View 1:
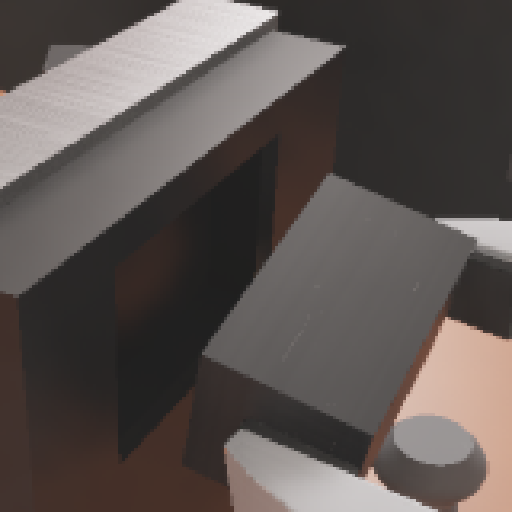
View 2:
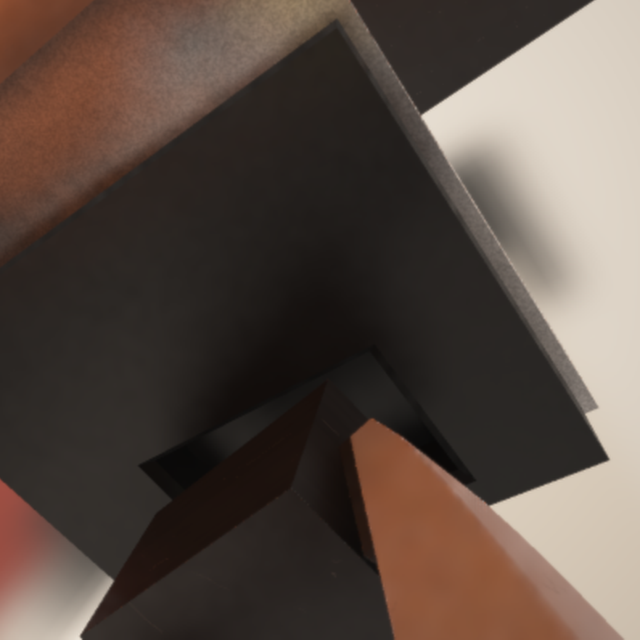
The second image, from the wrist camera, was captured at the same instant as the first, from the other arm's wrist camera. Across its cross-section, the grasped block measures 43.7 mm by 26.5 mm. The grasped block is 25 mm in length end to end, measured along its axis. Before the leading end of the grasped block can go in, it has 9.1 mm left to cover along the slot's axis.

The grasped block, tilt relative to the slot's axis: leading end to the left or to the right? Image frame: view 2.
Right
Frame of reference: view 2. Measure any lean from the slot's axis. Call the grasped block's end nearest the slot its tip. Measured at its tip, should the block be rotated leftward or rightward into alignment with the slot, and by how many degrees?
Leftward, 9°
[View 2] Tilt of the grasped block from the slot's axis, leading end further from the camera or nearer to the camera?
Further
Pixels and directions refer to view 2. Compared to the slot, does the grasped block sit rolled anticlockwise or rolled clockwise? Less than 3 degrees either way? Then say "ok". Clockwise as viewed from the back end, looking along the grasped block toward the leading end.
Anticlockwise
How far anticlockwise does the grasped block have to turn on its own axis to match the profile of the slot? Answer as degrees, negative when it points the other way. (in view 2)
-12
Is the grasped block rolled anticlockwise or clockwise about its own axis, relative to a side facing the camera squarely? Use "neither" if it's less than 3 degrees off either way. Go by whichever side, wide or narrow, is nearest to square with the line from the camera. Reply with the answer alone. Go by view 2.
Clockwise
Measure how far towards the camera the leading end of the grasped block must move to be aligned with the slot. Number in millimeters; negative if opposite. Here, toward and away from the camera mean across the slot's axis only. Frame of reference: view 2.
-1.3
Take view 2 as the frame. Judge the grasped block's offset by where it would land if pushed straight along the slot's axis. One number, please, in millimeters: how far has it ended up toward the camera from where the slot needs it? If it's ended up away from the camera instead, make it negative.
+1.3 mm
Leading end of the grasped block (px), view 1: [256, 316]
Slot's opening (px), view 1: [203, 290]
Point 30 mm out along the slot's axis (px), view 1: [384, 345]
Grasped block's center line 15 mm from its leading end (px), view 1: [344, 357]
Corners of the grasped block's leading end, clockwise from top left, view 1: [329, 173], [299, 287], [181, 464], [201, 354]
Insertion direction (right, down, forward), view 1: [-0.91, -0.29, 0.30]
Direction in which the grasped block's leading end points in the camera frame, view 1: [-0.89, -0.42, 0.14]
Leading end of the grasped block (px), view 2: [290, 507]
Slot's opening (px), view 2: [301, 472]
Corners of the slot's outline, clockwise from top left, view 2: [152, 468], [370, 358], [460, 477], [247, 563]
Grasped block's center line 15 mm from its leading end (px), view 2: [267, 578]
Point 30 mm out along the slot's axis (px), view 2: [290, 638]
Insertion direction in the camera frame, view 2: [0.10, -0.44, 0.89]
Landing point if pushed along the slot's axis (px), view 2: [294, 466]
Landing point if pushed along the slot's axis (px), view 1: [204, 300]
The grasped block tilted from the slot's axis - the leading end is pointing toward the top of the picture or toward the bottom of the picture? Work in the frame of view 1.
Up
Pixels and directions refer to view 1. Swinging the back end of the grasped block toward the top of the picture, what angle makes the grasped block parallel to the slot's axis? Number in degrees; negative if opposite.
8
